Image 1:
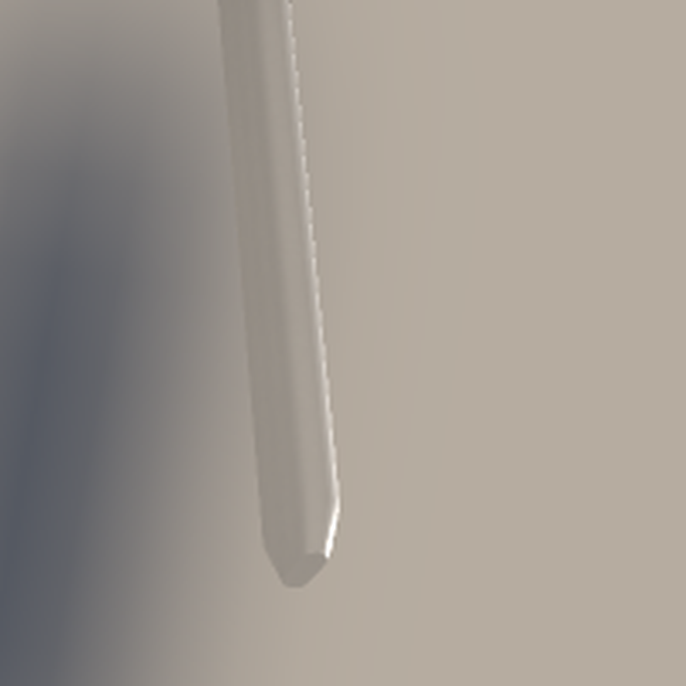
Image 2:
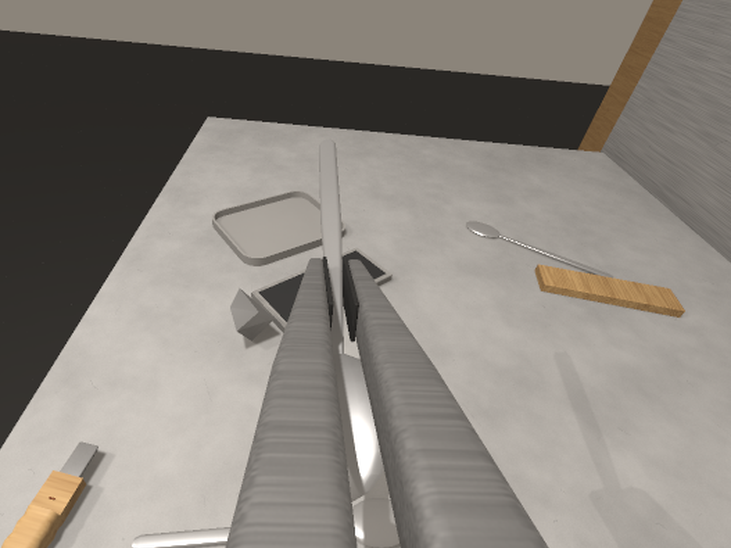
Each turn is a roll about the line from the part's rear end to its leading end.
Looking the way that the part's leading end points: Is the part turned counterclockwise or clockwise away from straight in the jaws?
counterclockwise
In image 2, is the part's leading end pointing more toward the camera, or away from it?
away
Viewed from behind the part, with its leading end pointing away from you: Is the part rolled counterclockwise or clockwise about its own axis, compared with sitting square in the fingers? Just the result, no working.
counterclockwise
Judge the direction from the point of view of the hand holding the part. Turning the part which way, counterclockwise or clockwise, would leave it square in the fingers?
clockwise
